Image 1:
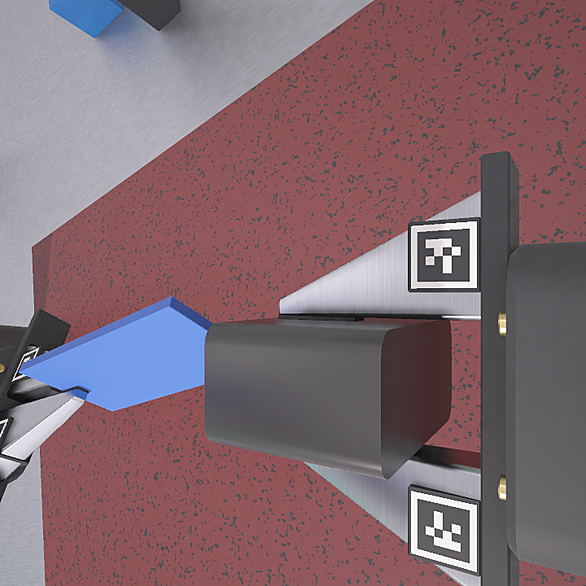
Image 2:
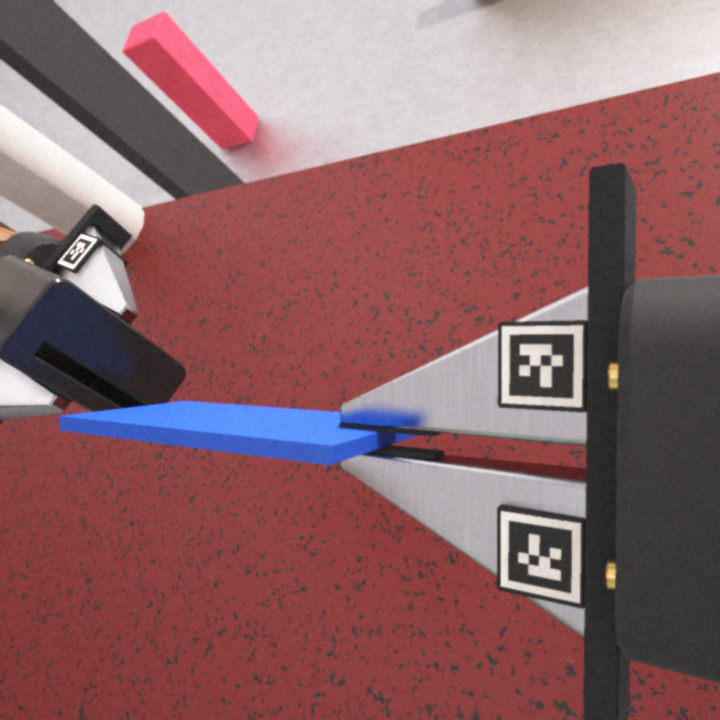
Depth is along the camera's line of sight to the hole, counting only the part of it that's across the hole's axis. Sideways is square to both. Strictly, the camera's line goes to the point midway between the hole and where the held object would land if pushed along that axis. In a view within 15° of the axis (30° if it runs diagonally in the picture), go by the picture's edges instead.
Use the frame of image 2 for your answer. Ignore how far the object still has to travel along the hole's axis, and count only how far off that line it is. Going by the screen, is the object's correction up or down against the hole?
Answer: The correction is up on the screen.
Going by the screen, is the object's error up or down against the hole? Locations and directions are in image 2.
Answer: The error is down on the screen.
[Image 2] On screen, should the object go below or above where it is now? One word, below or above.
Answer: above
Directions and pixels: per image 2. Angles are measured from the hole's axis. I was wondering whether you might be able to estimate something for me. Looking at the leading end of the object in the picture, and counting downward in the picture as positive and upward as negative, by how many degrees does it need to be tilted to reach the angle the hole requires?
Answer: -18°
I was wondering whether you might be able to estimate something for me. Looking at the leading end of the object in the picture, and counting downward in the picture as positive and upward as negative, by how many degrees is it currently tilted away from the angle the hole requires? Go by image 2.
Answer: +18°
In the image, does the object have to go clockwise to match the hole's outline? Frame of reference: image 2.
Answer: Yes.
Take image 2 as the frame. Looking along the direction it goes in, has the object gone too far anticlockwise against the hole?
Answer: Yes
